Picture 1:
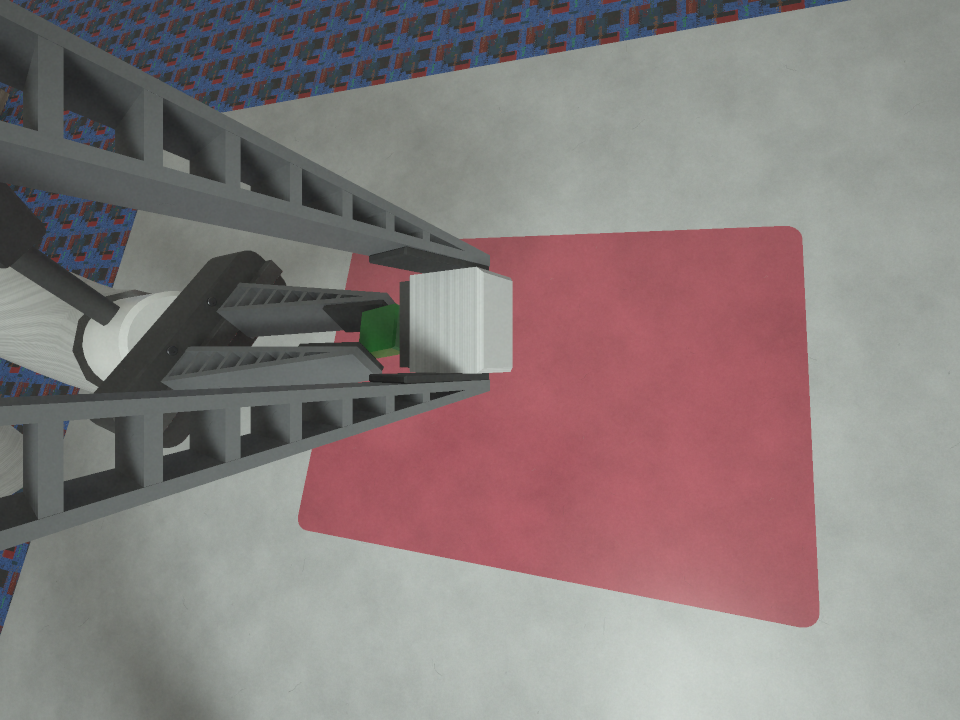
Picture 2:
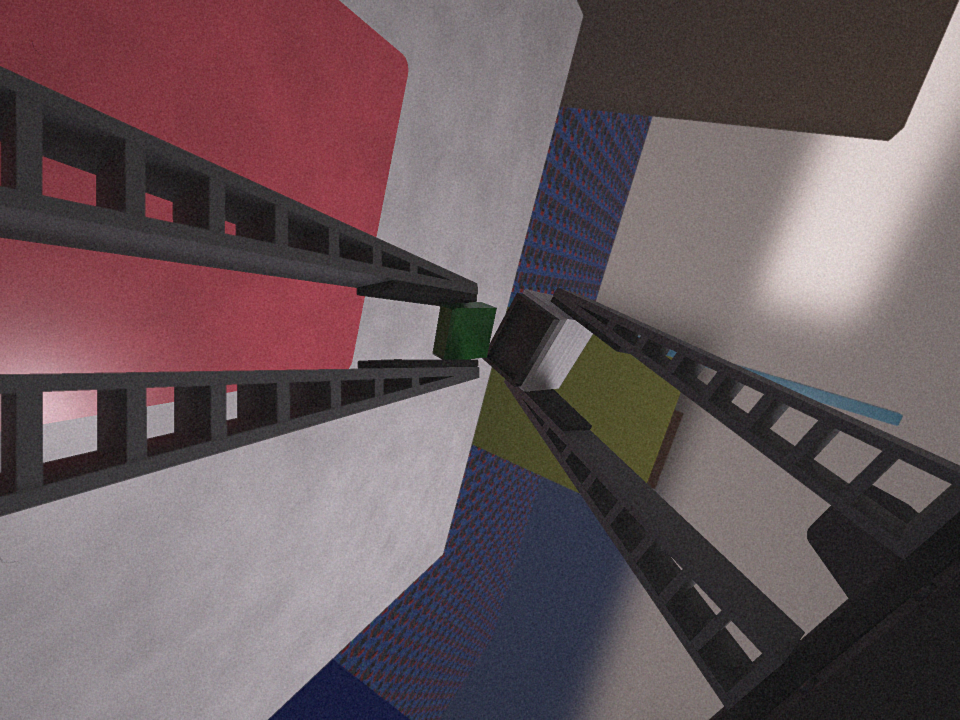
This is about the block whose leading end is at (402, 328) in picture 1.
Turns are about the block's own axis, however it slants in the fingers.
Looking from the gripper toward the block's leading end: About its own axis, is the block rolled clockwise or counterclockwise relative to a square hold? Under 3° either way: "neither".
clockwise
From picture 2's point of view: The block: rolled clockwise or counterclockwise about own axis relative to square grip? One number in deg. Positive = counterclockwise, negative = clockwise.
-21.7
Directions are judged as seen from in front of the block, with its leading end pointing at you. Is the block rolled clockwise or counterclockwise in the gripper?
counterclockwise
